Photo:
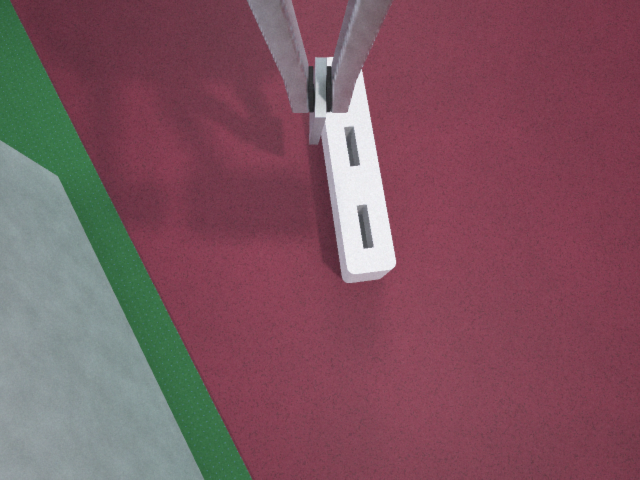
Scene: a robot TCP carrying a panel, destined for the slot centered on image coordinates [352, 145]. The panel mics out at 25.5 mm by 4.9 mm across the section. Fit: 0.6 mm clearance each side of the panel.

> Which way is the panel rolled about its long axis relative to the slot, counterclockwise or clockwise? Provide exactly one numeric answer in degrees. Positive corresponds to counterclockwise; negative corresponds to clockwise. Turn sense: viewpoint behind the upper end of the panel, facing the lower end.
-8

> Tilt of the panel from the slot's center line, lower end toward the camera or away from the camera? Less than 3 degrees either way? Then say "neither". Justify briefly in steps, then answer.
If it were straight, the panel would be seen about 29° from end-on
It's seen about 16° from end-on
Its upper end leans 29 - 16 = 13° toward the camera, so its lower end points away from the camera
Answer: Away

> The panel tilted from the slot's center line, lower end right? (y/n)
No

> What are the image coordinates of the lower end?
[313, 121]

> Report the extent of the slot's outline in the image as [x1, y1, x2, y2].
[343, 125, 360, 166]

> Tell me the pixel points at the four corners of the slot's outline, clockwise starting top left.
[343, 127], [353, 125], [360, 165], [350, 166]

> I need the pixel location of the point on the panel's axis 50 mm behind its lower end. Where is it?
[320, 89]

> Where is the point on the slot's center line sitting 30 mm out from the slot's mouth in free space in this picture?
[357, 121]

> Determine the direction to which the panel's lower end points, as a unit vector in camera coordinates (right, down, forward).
[-0.07, -0.01, 1.00]

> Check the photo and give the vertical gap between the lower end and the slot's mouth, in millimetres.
27.5 mm

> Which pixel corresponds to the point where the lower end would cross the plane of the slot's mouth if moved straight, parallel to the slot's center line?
[313, 144]

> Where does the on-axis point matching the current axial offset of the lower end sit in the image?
[356, 123]

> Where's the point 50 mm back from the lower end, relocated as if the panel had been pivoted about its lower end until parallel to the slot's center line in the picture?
[314, 62]

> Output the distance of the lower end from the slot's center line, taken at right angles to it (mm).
23.9 mm
